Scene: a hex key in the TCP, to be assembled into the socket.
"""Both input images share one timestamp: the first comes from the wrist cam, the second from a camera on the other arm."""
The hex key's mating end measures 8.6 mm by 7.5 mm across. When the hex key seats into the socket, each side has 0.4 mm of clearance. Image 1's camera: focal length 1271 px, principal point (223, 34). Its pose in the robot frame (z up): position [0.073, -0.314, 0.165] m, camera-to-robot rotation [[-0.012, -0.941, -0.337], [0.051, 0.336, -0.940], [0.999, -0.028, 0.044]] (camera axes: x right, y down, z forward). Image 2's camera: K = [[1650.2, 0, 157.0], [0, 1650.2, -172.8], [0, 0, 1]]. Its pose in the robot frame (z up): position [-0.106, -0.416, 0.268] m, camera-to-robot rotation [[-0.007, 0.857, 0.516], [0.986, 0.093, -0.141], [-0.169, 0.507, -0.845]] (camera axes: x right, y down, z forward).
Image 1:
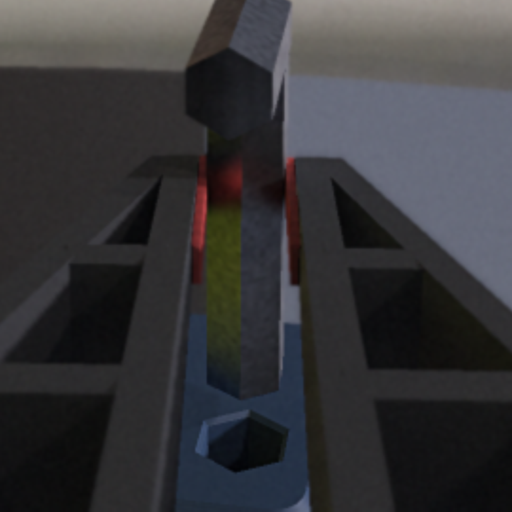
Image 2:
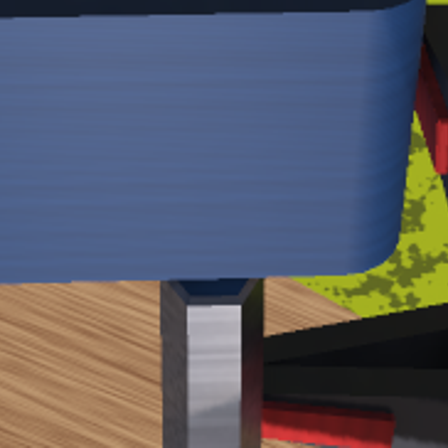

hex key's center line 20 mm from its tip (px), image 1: (246, 211)
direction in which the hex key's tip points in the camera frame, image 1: [0.00, 0.93, 0.36]
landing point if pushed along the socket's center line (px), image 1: (244, 428)
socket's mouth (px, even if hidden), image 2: (239, 208)
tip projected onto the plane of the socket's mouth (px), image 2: (214, 208)
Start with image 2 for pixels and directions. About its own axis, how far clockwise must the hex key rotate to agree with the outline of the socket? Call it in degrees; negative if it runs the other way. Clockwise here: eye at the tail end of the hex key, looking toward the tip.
1
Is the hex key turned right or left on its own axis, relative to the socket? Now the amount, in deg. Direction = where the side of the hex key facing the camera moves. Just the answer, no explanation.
1 degree left
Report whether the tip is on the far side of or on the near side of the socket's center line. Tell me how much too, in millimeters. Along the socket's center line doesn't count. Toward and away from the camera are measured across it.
0 mm
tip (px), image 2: (212, 266)
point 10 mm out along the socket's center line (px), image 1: (243, 359)
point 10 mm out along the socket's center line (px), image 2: (234, 299)
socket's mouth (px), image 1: (242, 440)
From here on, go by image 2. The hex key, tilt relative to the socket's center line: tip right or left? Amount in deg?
2 degrees left
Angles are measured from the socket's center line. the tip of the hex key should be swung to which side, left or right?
right
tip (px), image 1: (245, 378)
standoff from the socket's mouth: 6 mm
